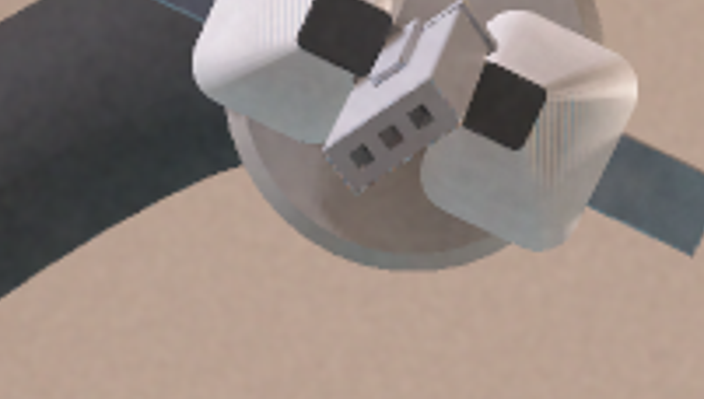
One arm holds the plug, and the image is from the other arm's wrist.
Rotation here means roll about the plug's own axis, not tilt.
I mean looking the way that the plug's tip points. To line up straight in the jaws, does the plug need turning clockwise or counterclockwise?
clockwise

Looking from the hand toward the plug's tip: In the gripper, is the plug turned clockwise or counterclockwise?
counterclockwise

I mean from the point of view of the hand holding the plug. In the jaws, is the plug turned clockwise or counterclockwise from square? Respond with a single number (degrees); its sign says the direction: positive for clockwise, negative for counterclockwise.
-30
